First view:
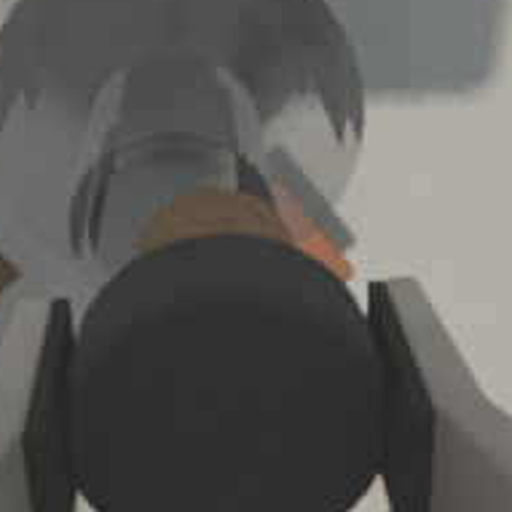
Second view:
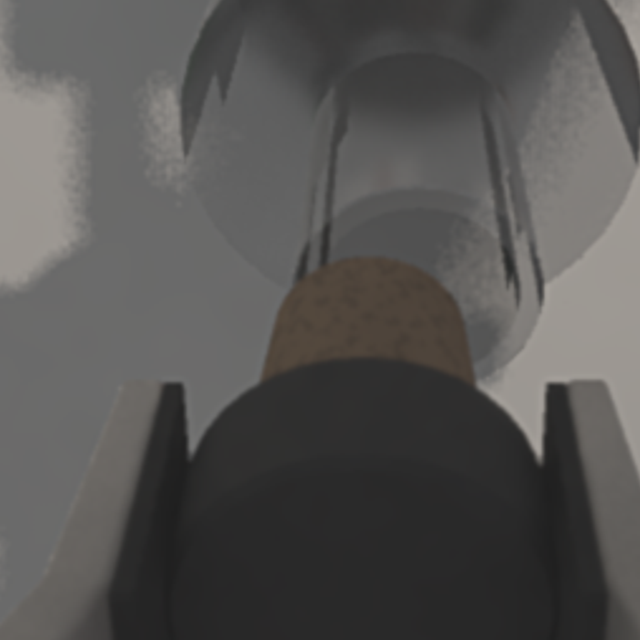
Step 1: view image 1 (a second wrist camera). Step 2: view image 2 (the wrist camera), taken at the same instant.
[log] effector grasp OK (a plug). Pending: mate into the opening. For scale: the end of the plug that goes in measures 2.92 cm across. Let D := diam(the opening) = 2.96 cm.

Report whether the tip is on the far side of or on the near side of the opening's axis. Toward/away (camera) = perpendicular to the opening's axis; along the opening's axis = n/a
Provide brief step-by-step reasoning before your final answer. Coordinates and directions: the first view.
The first view: tip at [215, 259], opening at [173, 227]
The second view: tip at [369, 337], opening at [418, 295]
Let g be the gap along the axis, d the offset away from the first view's camera, and s the offset to the right in the first view
s ≈ 6.9 mm
In the first view it looks 5.3 mm out along the axis: 0.46 g + 0.88 d - 0.04 s = 5.3
In the second view it looks 5.3 mm out along the axis: 0.59 g - 0.8 d - 0.04 s = 5.3
Solving: g = 10.6 mm, d = 0.8 mm
So: Far side
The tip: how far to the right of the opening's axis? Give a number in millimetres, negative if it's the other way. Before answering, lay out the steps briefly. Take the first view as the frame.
Tip at [215, 259], opening at [173, 227]
Gap along the axis ≈ 10.5 mm
Pushed straight in, it lands at [213, 230]
Its miss has a component of 39.5 px right
Scale that way ≈ 5.74 px/mm
Offset = 39.5 / 5.74 = 6.9 mm
So: 6.9
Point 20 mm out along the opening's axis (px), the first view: [173, 288]
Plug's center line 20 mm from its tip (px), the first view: [220, 328]
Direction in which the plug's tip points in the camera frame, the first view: [-0.06, -0.37, 0.93]
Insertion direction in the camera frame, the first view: [-0.06, -0.37, 0.93]
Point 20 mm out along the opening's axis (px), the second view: [421, 391]
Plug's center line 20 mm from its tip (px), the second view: [366, 445]
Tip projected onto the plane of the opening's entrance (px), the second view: [370, 290]
